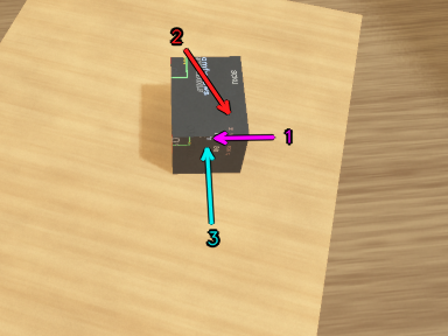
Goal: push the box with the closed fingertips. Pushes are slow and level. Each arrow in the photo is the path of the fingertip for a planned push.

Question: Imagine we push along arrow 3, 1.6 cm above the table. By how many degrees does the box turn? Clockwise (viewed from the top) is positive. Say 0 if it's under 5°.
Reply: 0
